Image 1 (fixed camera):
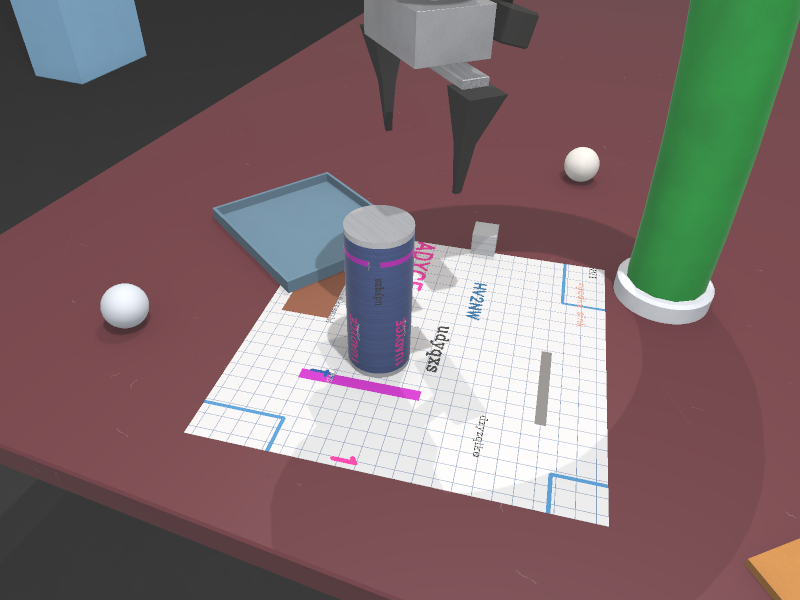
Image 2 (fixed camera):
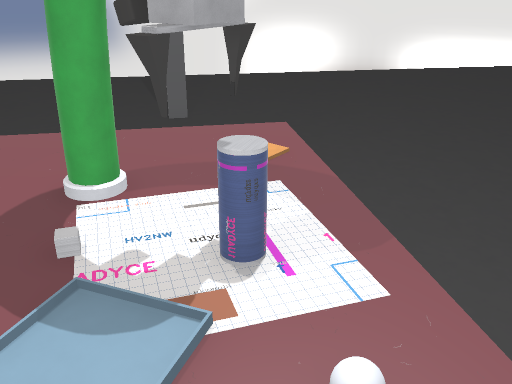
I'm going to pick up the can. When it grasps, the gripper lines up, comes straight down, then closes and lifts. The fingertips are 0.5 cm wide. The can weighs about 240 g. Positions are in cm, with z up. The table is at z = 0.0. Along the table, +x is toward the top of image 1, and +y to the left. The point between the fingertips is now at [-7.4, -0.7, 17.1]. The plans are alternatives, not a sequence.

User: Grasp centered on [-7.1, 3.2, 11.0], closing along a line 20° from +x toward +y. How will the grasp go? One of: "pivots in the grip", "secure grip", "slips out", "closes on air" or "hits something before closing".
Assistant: hits something before closing

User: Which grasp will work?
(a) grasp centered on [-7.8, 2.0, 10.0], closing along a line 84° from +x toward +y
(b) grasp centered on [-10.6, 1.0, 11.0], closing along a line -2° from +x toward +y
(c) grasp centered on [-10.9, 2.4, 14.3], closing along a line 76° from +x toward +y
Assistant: (b)

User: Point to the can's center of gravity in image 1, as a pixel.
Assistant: [379, 295]

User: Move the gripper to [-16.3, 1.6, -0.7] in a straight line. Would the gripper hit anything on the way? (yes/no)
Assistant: yes

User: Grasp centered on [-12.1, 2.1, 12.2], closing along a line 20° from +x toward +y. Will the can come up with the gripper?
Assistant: Yes.

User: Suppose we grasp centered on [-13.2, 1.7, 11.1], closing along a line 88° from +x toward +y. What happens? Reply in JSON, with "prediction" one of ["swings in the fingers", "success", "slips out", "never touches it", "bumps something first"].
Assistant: {"prediction": "slips out"}

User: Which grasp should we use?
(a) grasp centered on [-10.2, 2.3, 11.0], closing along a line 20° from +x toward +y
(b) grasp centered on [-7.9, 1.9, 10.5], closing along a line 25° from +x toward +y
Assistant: (a)

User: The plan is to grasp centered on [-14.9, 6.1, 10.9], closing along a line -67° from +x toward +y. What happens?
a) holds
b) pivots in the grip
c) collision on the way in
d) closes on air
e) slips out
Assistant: c

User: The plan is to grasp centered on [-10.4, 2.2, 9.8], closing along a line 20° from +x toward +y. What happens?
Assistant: It's held firmly, and lifts cleanly.

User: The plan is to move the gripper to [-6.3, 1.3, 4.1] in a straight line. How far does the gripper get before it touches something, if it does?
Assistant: About 11.4 cm

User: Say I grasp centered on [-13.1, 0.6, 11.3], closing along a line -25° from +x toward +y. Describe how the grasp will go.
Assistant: A finger catches its edge, and pushes it aside.

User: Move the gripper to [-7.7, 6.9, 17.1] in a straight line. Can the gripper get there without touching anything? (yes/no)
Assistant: yes

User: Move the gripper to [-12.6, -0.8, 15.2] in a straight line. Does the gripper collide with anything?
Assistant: No.
